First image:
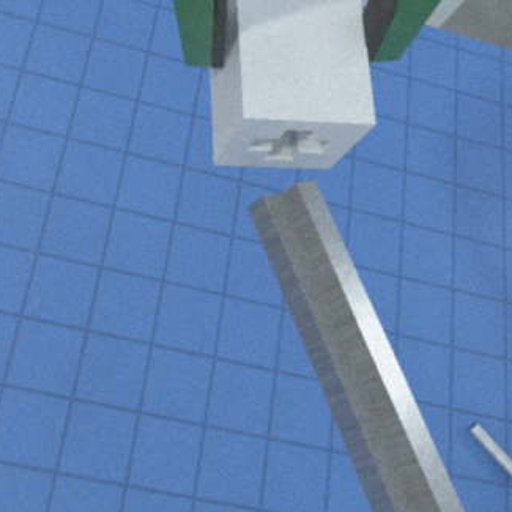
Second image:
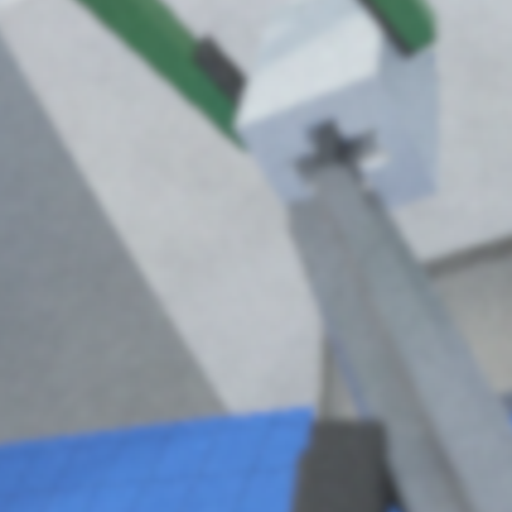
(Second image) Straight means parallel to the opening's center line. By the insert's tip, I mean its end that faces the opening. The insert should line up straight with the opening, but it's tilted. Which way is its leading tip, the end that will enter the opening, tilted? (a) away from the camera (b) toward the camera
a

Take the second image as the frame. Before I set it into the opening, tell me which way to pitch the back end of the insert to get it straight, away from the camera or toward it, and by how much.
Away from the camera by 13°

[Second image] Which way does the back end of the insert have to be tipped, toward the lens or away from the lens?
Away from the lens

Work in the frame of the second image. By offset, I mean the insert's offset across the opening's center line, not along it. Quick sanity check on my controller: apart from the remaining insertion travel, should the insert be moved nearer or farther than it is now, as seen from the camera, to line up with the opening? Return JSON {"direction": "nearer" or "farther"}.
{"direction": "nearer"}

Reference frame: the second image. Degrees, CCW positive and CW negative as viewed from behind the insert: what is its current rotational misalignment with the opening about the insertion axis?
-23°

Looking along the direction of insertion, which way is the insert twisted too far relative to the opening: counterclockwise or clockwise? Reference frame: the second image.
clockwise

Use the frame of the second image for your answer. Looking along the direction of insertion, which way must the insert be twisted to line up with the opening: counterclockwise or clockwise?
counterclockwise

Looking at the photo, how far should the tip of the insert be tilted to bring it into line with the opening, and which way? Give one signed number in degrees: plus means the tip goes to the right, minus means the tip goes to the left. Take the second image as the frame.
13°

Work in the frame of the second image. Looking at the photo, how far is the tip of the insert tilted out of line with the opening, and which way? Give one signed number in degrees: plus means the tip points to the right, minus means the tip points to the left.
-13°

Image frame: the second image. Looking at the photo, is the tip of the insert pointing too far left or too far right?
It's pointing too far left.
